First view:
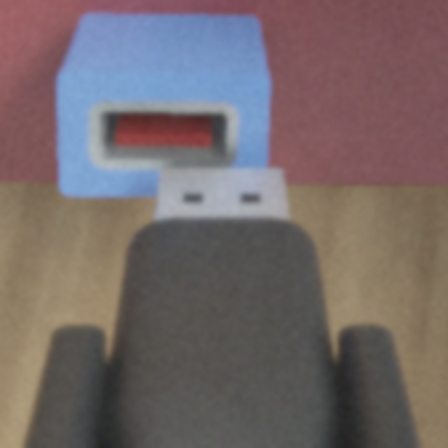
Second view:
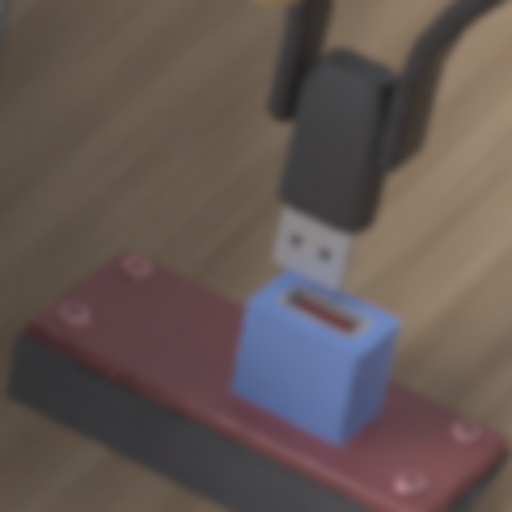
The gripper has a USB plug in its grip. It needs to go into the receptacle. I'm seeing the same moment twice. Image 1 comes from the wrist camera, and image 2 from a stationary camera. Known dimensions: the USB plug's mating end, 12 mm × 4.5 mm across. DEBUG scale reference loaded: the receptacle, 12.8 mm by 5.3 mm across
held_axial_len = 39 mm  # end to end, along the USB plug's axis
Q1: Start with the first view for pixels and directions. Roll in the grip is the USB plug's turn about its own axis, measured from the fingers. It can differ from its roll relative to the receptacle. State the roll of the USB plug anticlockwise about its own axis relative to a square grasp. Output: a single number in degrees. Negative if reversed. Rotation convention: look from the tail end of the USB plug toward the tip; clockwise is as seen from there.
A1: 0
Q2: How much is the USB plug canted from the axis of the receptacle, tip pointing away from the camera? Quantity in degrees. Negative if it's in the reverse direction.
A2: -2
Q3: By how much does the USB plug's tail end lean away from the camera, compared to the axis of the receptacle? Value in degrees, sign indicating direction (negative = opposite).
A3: 2
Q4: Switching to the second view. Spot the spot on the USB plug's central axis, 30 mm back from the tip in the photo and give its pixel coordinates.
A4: (349, 114)
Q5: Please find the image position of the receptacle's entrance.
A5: (324, 311)
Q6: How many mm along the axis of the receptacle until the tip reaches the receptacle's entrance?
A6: 2.8 mm
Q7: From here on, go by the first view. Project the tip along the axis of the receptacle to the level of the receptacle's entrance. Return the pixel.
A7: (221, 174)
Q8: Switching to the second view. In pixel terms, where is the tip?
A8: (310, 271)
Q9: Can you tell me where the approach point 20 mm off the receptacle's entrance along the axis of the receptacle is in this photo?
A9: (346, 208)
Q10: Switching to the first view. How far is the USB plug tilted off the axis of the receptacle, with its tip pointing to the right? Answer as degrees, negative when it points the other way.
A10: 1
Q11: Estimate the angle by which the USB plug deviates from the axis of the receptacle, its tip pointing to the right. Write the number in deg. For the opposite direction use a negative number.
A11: 1
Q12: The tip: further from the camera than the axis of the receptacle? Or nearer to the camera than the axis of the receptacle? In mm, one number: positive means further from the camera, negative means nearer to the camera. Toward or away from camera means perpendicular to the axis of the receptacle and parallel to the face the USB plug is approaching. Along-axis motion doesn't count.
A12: 4.2
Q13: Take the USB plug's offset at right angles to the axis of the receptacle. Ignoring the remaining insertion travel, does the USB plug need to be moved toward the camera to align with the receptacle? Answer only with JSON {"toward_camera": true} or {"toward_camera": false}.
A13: {"toward_camera": true}
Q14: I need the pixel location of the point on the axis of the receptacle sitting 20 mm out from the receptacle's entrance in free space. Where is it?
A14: (153, 247)
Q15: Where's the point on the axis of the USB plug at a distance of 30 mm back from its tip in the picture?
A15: (221, 418)
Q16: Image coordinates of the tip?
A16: (221, 188)
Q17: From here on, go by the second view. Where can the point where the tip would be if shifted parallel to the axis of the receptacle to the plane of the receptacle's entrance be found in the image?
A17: (307, 285)
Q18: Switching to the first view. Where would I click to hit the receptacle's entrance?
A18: (163, 135)
